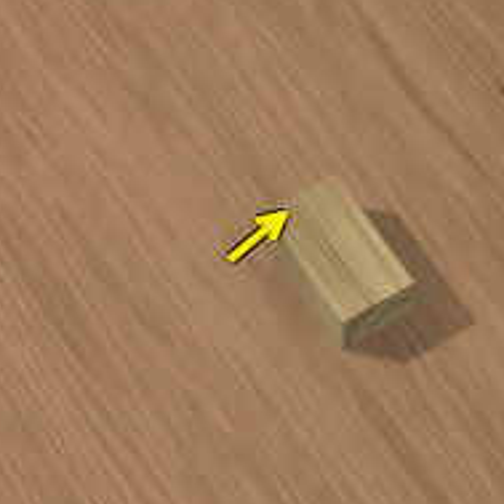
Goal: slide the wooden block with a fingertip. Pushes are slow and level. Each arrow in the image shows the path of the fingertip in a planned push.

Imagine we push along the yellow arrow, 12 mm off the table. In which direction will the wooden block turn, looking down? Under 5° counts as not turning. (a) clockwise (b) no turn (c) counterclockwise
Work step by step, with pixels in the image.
The push goes from (231, 257) to (282, 215).
In the image, it goes mostly right.
The center of mass is at (339, 261).
The push's line passes above the center of mass.
Pushing right, above the center of mass, turns it clockwise.
Answer: a
